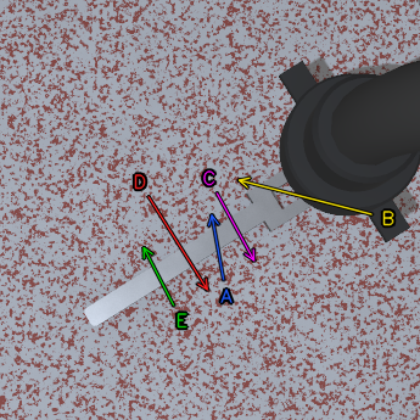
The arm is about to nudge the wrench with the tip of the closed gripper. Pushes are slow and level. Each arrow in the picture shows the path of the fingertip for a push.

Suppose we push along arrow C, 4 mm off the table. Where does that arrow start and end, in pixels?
From [216, 192] to [253, 260]

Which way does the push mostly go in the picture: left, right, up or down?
down

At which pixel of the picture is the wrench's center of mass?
[203, 246]

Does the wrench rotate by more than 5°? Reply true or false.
true
